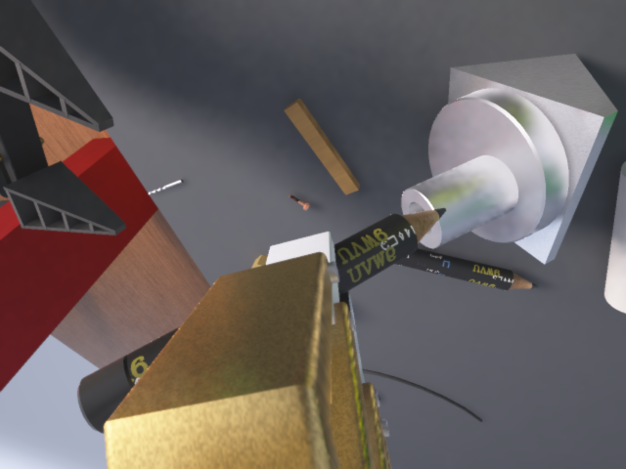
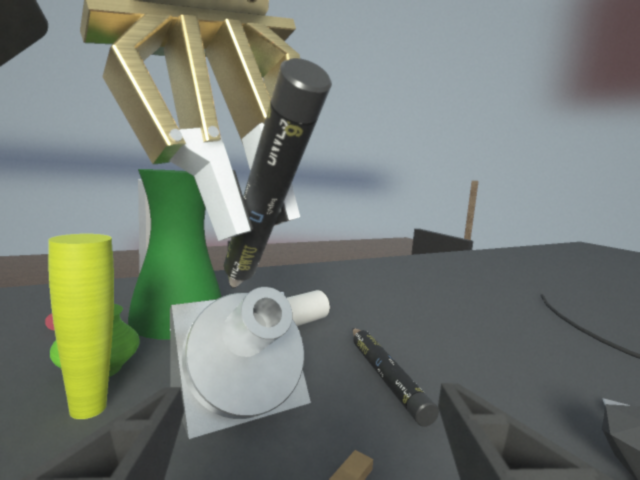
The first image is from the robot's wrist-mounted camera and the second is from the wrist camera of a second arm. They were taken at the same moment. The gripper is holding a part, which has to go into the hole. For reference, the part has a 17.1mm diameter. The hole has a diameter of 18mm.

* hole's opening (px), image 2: x=267, y=312
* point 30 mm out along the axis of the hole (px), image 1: x=365, y=244
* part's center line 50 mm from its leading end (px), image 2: x=250, y=237
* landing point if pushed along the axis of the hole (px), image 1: x=445, y=209
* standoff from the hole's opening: 0.3 mm
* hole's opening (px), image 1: x=419, y=219
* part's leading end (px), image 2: x=232, y=287
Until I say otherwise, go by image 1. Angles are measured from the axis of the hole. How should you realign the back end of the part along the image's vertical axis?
Tilt it up
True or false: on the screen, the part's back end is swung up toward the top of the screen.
False
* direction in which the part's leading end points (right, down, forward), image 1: [0.85, -0.43, 0.31]
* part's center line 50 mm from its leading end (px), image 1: x=345, y=265
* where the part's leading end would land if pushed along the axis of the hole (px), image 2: x=232, y=288
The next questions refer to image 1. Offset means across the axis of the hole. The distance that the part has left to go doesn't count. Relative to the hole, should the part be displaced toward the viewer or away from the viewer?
Away from the viewer
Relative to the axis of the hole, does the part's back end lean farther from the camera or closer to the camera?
closer
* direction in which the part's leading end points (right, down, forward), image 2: [-0.34, 0.59, 0.74]
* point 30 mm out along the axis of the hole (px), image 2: x=287, y=294
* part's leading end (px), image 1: x=444, y=209
